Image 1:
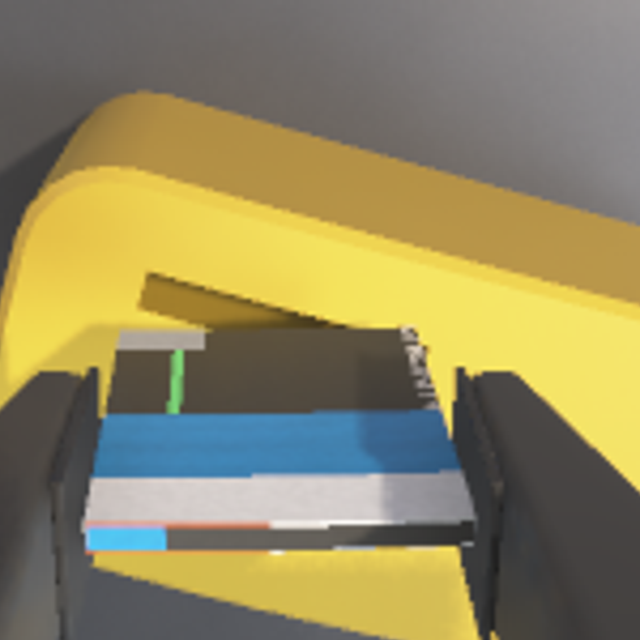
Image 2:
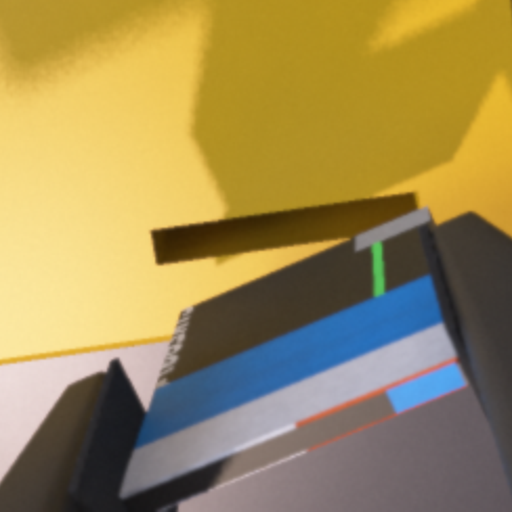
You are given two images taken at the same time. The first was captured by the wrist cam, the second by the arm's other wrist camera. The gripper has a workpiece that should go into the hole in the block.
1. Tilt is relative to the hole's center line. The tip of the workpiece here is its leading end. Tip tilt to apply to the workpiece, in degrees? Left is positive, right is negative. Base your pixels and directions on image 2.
+2°

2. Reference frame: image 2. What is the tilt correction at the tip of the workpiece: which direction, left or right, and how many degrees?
Left, 2°

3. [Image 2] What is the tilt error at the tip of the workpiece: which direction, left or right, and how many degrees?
Right, 2°

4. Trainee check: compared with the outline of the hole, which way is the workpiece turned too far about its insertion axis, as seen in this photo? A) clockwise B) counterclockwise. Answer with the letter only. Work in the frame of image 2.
B

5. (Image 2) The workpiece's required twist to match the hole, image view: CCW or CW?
CW

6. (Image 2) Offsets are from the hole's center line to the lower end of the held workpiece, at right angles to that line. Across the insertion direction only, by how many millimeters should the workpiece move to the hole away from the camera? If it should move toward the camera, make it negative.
-1.0 mm

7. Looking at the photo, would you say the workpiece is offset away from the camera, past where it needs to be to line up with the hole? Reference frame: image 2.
Yes

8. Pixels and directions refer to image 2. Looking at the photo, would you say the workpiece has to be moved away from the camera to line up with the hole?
No

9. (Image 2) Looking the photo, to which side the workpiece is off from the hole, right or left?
Right

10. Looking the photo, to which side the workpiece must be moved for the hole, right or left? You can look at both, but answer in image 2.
Left

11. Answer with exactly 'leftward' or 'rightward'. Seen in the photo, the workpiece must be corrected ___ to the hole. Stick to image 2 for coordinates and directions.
leftward
